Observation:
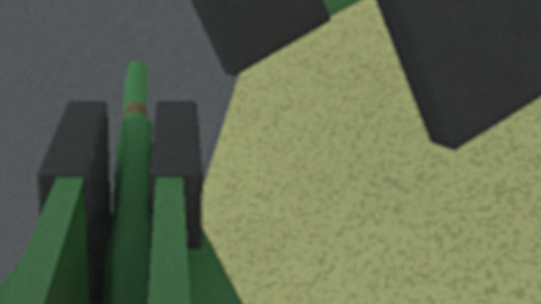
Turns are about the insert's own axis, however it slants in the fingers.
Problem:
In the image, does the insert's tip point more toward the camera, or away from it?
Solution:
away
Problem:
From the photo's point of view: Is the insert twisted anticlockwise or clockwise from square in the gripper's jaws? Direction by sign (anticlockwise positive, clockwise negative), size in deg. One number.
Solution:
-12.5
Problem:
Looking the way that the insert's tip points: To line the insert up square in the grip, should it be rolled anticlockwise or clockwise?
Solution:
anticlockwise
